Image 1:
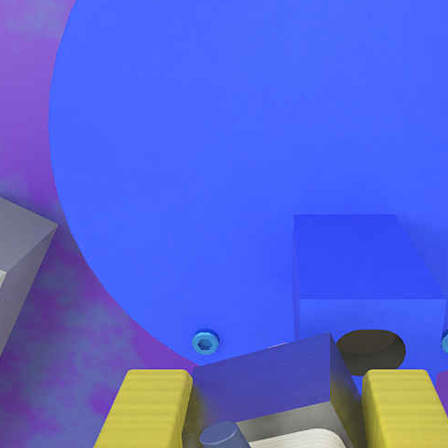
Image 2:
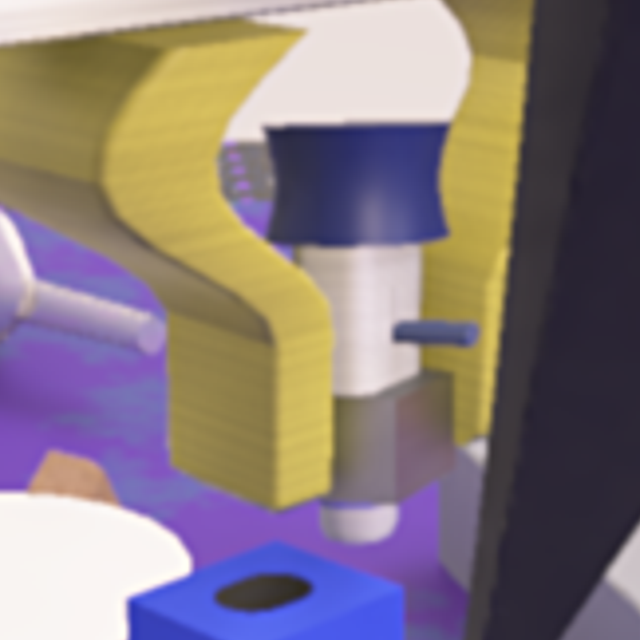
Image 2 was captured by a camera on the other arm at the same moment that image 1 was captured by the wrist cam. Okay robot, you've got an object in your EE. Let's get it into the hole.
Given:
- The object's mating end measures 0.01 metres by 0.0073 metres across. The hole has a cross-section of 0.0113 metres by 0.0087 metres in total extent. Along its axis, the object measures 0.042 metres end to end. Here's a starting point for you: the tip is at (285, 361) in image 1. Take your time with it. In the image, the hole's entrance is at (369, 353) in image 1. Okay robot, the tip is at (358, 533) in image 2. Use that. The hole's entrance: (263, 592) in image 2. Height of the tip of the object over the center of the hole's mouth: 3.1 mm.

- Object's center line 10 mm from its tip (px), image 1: (279, 418)
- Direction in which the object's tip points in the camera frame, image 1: [0.10, -0.41, 0.91]
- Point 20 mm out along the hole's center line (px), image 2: (258, 407)
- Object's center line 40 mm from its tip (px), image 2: (357, 144)
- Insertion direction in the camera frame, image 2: [0.02, 0.90, 0.45]
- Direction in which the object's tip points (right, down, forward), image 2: [0.01, 0.95, 0.32]
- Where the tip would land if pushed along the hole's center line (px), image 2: (358, 559)
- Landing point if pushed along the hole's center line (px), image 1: (285, 347)
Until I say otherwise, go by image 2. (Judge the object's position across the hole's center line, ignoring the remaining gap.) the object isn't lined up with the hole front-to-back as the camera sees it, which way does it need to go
forward, toward the camera
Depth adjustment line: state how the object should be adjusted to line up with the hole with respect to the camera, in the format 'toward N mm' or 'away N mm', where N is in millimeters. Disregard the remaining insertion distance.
toward 8.4 mm
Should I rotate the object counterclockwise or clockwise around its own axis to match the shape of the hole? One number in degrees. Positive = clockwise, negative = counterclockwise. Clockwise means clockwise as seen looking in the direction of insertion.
23
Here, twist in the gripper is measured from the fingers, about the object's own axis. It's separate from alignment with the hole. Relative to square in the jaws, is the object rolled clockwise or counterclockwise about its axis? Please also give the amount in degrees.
Counterclockwise, 23 deg
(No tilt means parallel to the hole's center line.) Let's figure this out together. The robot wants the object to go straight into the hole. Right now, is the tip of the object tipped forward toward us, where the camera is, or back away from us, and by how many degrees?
Forward toward us, 8 degrees.
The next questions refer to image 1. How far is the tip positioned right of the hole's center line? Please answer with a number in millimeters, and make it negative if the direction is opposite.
-12.7
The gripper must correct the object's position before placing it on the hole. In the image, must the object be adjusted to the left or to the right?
To the right
